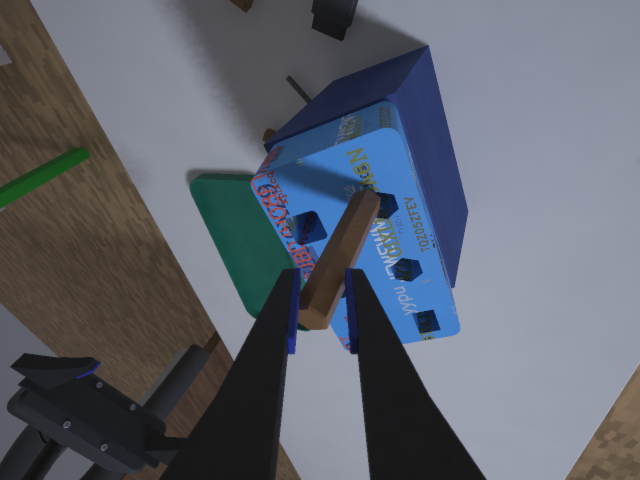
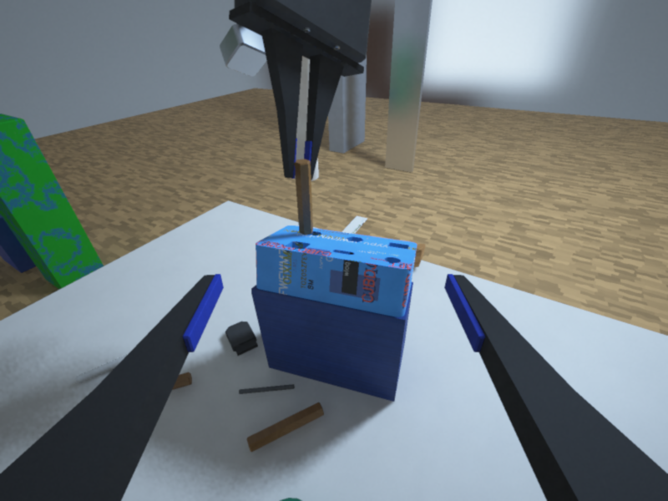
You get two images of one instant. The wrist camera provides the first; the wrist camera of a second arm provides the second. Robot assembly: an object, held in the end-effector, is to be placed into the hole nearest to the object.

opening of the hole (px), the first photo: [382, 205]
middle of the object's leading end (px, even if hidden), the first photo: [367, 199]
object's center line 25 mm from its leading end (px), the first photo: [350, 235]
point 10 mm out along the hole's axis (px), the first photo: [382, 217]
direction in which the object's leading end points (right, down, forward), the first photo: [0.36, -0.65, 0.67]
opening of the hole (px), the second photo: [314, 233]
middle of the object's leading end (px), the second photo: [306, 232]
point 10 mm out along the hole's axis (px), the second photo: [314, 223]
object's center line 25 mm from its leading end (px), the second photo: [304, 208]
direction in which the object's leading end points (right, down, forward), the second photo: [0.00, 0.82, 0.57]
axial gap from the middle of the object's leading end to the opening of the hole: 2 mm
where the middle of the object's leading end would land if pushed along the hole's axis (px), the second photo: [306, 233]
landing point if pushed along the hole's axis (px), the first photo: [367, 198]
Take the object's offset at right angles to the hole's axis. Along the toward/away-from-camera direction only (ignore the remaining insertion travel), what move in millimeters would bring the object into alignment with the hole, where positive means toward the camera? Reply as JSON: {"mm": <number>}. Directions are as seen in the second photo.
{"mm": -3}
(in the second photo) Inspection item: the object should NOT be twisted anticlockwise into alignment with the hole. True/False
False
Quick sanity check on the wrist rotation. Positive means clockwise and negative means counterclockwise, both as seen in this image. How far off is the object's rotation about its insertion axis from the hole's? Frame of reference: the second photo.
23.1°
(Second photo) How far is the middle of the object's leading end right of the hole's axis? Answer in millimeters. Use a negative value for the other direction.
-8
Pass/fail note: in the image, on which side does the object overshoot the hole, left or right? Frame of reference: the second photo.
Left
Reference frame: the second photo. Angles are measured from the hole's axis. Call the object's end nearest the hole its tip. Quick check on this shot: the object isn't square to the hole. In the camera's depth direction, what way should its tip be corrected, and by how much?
Toward the camera, 15.5°
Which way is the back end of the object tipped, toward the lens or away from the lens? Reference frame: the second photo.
Toward the lens
